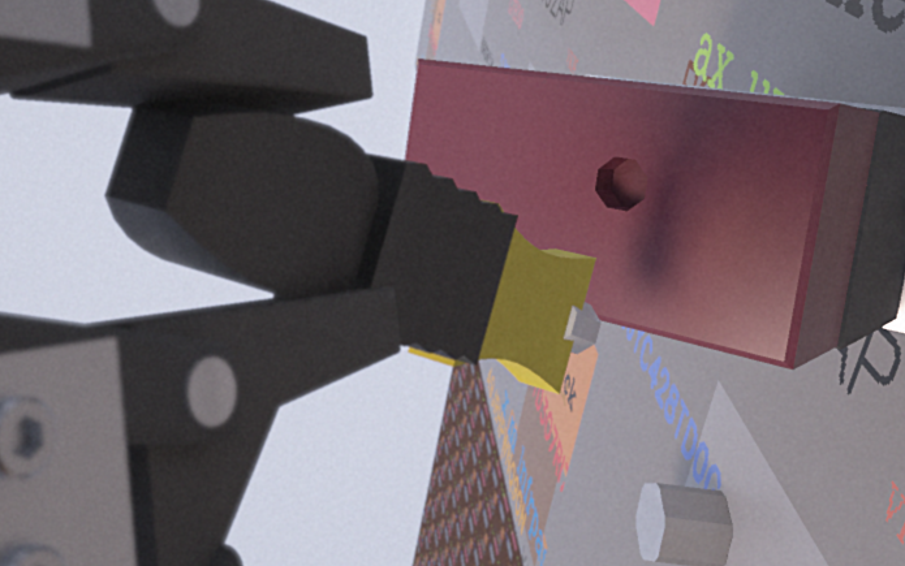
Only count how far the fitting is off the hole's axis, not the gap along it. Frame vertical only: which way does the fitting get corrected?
Toward the top
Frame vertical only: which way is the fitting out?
Toward the bottom
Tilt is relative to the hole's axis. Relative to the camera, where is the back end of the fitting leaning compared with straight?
Toward the camera
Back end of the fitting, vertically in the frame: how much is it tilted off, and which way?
14°, up
